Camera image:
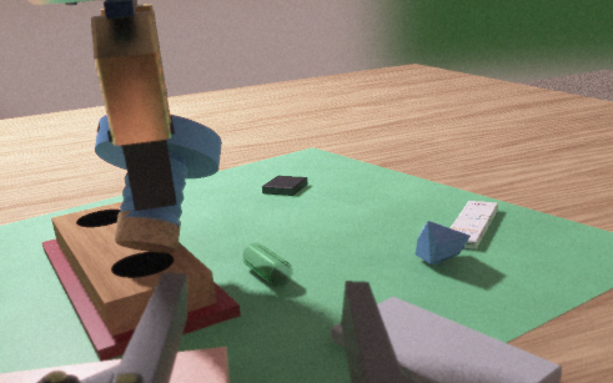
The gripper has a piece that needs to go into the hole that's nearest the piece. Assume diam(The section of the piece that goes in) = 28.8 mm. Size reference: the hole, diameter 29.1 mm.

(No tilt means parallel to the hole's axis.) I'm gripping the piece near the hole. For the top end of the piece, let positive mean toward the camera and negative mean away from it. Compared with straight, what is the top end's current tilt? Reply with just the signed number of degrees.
-31
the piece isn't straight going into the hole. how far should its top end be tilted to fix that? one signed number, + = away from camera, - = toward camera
-31°
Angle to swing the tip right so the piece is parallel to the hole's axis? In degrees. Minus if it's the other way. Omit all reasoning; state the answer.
18
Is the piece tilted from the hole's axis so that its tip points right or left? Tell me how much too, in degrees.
Left, 18°
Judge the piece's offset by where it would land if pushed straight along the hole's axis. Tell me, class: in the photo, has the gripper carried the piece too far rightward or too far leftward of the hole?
It has carried it too far rightward.
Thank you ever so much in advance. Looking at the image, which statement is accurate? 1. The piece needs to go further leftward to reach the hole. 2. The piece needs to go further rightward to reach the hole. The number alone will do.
1
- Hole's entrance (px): (142, 264)
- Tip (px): (146, 246)
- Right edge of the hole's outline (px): (174, 258)
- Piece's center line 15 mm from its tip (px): (150, 215)
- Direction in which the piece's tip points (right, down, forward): [-0.09, 0.98, -0.17]
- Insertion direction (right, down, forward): [0.09, 0.91, 0.40]
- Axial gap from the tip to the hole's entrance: 7.9 mm
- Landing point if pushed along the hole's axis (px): (149, 262)
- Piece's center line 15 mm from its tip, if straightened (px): (140, 216)
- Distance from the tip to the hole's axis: 3.0 mm
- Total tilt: 35°
